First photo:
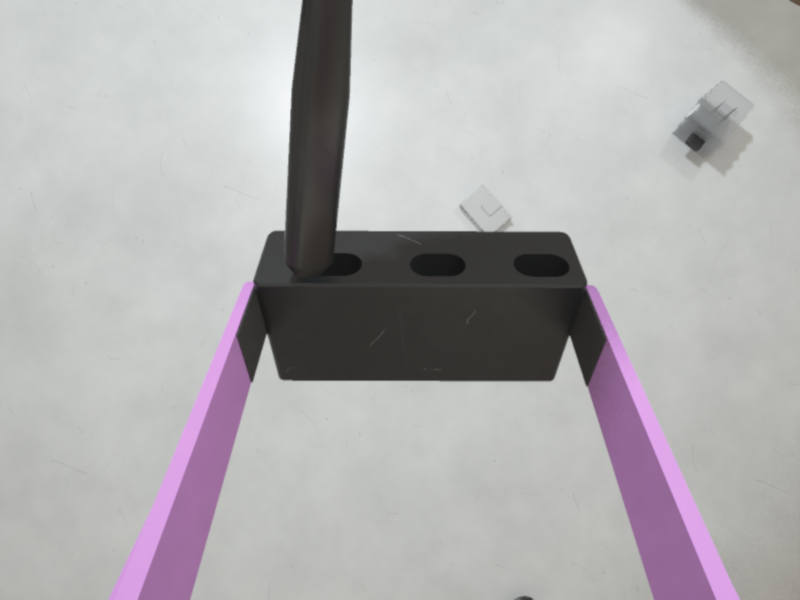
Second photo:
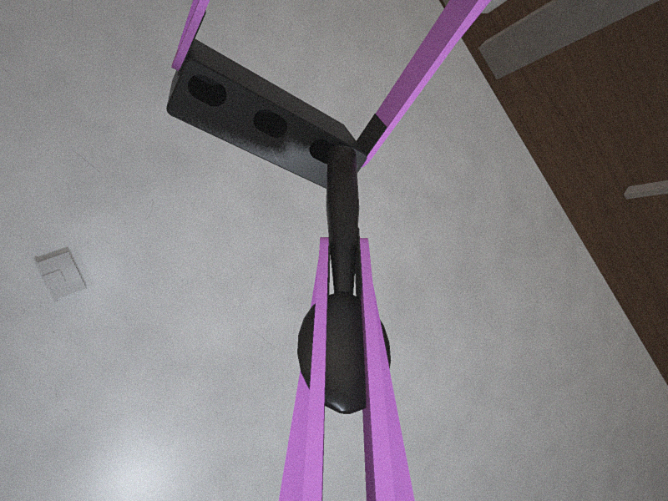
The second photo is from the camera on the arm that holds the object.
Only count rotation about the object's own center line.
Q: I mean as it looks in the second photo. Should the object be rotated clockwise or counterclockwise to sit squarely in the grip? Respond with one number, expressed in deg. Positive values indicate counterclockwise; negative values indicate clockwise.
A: 7
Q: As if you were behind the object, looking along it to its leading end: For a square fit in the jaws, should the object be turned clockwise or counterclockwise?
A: counterclockwise
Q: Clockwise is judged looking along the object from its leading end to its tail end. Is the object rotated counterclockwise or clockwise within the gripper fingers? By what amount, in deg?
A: counterclockwise, 7 degrees
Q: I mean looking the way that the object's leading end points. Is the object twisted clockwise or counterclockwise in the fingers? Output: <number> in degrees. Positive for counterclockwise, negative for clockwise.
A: -7
